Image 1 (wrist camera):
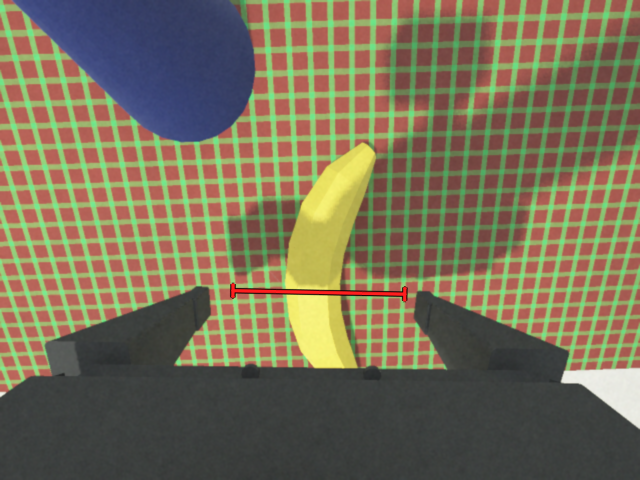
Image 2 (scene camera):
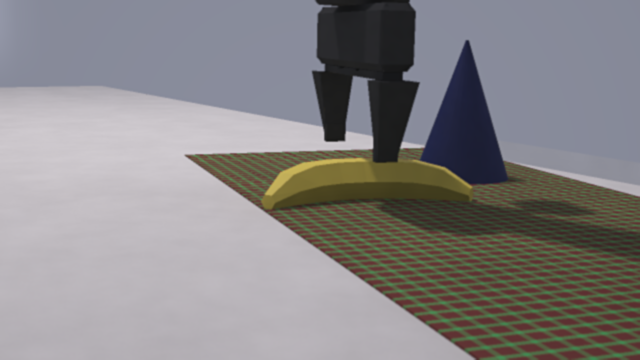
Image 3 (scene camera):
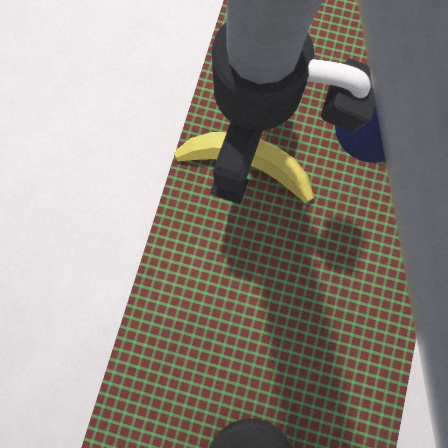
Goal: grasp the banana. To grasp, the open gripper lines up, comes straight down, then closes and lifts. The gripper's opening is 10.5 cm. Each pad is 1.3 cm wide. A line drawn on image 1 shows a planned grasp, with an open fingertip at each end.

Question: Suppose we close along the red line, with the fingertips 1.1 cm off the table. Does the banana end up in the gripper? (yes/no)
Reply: yes
